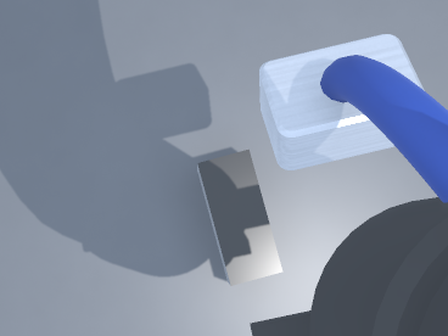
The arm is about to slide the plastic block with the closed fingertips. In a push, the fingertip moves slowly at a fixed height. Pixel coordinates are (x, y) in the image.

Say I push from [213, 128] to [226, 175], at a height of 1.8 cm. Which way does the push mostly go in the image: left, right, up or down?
down

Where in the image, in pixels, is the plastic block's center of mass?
[237, 218]

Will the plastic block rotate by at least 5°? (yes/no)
no
